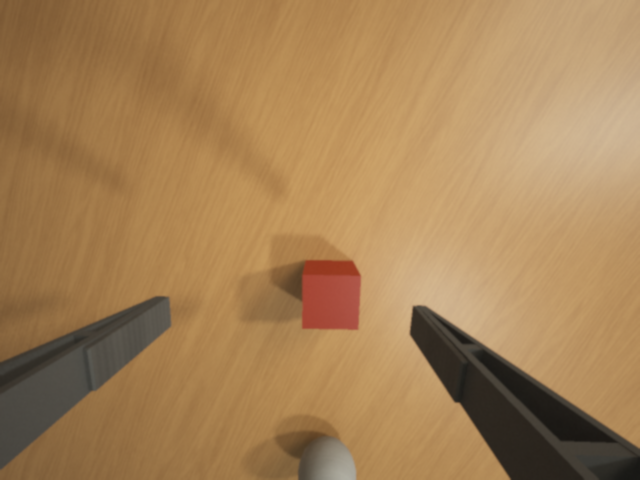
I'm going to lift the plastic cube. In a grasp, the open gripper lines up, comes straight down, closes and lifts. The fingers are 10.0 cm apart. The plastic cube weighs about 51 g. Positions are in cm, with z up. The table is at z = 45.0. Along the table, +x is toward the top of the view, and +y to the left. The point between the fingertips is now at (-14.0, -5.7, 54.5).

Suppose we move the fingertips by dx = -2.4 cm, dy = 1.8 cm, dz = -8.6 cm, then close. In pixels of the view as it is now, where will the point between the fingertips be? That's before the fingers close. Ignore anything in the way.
(281, 290)

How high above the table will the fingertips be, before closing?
0.9 cm

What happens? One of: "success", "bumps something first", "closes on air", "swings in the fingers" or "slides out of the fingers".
bumps something first
